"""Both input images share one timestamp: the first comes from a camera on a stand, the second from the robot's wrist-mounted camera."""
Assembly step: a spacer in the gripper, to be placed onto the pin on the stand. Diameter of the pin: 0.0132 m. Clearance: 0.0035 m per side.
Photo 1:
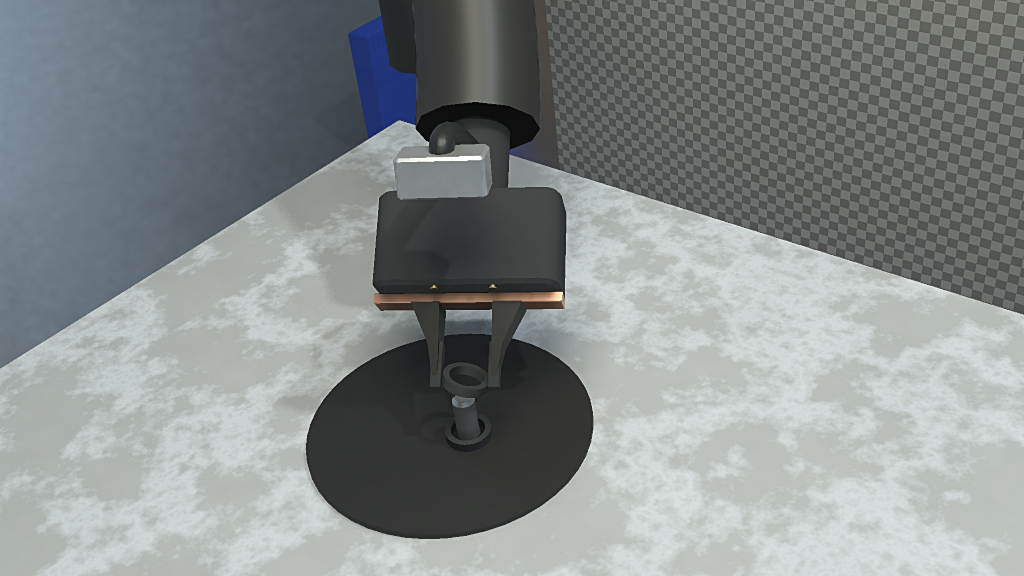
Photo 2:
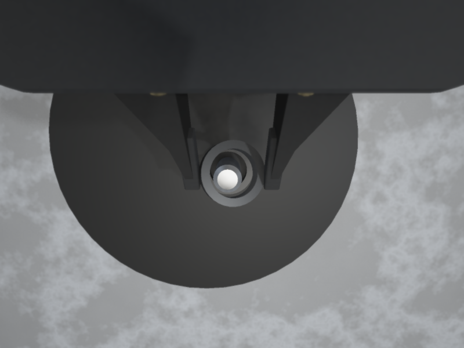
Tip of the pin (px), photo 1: [462, 397]
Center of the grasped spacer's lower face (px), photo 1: [464, 384]
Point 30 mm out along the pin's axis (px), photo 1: [456, 357]
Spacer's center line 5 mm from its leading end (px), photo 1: [466, 377]
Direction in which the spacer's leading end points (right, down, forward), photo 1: [-0.20, 0.87, 0.46]
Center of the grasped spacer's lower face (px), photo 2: [230, 173]
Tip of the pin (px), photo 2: [227, 179]
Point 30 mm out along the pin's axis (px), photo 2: [226, 198]
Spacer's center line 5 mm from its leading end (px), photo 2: [233, 173]
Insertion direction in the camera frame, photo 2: [0.00, -0.19, 0.98]
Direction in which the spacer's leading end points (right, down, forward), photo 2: [-0.28, -0.02, 0.96]
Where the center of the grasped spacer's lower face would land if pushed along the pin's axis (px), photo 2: [230, 170]
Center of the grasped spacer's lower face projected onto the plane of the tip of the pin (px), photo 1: [466, 392]
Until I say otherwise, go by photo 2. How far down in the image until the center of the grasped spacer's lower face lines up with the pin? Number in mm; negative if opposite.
+4.2
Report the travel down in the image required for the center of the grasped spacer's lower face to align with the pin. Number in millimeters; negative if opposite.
+4.2
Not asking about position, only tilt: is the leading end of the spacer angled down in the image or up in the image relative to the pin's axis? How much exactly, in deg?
Down, 9 degrees
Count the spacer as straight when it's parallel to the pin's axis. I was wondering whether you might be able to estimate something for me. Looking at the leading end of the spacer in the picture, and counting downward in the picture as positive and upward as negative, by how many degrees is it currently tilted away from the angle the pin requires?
+9°
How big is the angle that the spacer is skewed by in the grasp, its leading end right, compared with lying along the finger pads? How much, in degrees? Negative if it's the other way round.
-16
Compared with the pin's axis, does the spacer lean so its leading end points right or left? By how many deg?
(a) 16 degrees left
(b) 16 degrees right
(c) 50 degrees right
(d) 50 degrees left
a
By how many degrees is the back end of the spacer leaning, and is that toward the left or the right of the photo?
16°, toward the right.
